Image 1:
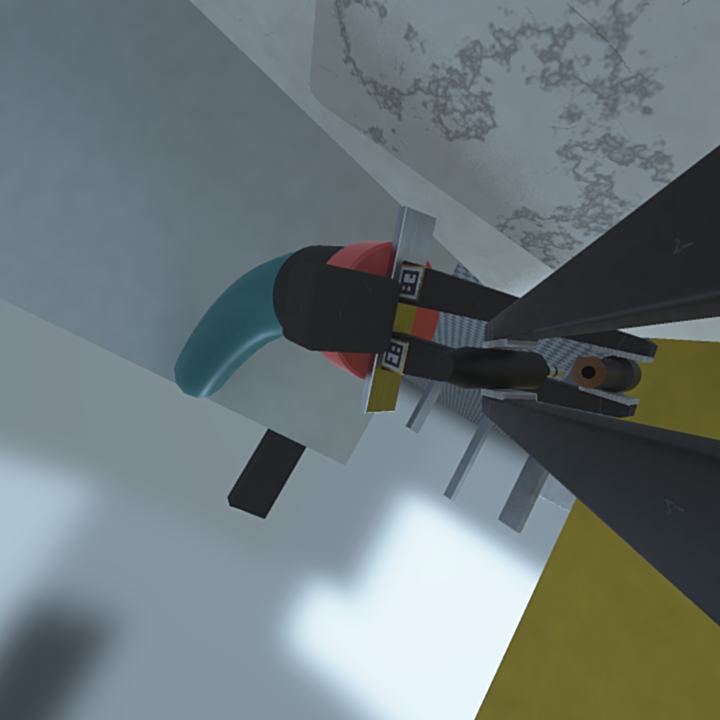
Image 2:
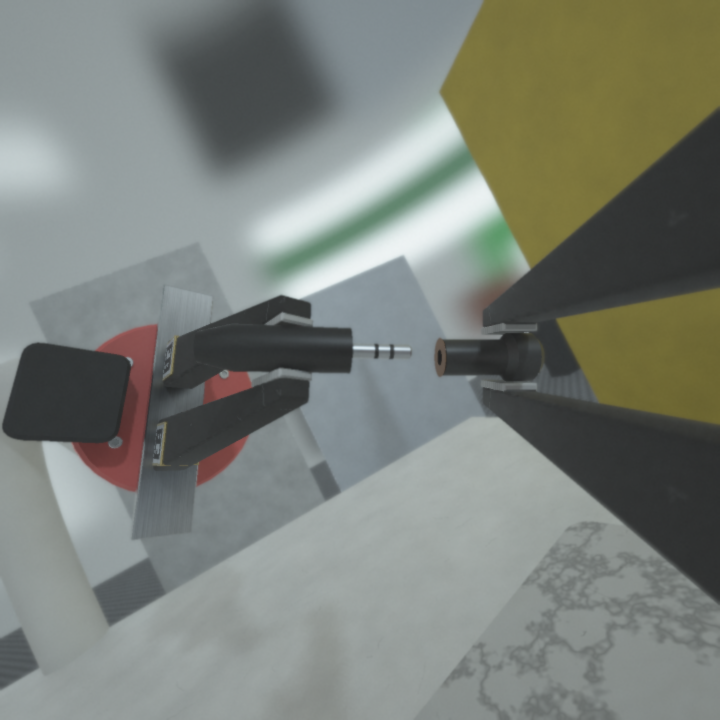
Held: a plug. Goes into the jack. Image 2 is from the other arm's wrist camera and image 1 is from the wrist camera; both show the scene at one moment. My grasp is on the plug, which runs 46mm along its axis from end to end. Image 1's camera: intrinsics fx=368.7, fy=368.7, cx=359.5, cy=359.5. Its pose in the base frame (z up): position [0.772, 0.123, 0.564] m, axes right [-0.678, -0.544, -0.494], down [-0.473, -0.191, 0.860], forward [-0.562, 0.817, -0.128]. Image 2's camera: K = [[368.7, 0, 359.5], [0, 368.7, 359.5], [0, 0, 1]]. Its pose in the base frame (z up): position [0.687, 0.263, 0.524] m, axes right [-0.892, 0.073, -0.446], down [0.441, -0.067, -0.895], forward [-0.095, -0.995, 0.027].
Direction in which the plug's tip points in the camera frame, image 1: [0.86, 0.04, 0.50]
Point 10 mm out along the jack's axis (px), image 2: [399, 357]
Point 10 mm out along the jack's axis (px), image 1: [571, 371]
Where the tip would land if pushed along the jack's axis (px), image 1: [573, 372]
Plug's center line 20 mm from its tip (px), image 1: [516, 369]
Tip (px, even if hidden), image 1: [560, 371]
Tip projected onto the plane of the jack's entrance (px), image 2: [444, 352]
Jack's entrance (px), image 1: [588, 372]
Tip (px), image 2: [410, 352]
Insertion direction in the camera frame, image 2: [1.00, 0.00, 0.07]

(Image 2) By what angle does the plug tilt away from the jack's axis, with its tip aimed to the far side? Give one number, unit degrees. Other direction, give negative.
4

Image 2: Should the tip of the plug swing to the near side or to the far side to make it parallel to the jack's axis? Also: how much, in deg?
4 degrees to the near side

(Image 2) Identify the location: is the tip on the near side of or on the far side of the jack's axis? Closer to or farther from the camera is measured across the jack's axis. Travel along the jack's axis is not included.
Near side
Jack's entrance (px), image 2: [439, 357]
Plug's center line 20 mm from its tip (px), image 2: [323, 350]
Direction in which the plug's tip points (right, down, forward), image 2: [0.99, 0.02, 0.14]
